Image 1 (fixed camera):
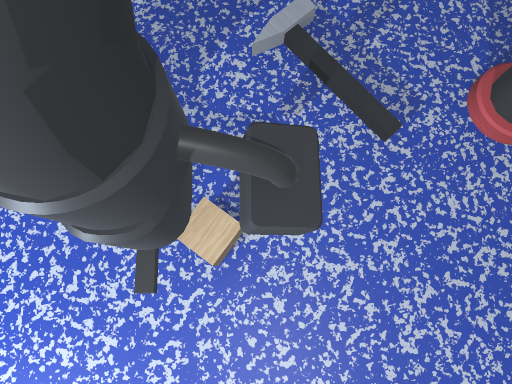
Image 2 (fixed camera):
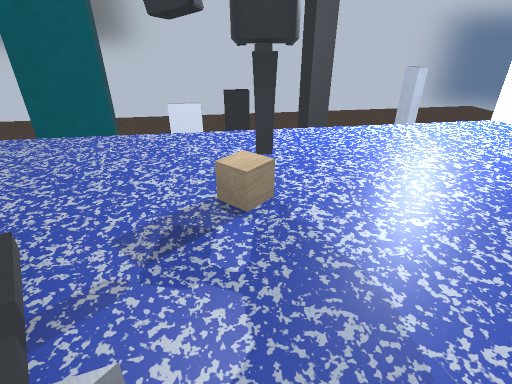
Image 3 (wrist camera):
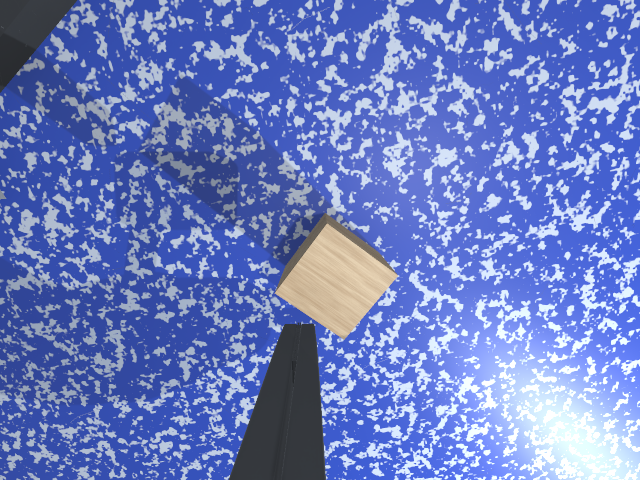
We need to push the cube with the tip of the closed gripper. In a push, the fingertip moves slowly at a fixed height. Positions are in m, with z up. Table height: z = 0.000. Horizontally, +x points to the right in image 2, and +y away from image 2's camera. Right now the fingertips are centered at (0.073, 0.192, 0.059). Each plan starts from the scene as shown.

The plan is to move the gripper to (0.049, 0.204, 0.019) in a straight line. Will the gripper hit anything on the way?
Yes

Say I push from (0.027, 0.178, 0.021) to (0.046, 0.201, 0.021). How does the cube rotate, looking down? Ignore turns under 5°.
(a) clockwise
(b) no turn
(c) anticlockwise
b

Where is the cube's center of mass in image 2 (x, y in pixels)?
(245, 179)

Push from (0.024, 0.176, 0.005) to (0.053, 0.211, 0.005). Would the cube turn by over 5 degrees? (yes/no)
no

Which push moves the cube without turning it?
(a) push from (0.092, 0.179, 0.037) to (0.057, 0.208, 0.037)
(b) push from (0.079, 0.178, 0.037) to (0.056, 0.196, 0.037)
(a)

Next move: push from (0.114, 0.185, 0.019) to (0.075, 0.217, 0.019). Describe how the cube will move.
It slides, and turns counterclockwise by about 25° (seen from above).

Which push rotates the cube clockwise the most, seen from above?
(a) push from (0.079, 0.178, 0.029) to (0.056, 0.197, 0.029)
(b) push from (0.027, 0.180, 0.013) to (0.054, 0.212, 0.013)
(a)

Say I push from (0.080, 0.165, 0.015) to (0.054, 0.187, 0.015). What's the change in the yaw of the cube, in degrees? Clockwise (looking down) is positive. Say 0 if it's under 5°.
21

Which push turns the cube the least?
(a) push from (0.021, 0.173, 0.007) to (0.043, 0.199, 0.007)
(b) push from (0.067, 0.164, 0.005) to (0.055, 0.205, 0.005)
(a)

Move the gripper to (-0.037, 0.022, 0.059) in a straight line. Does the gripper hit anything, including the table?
No
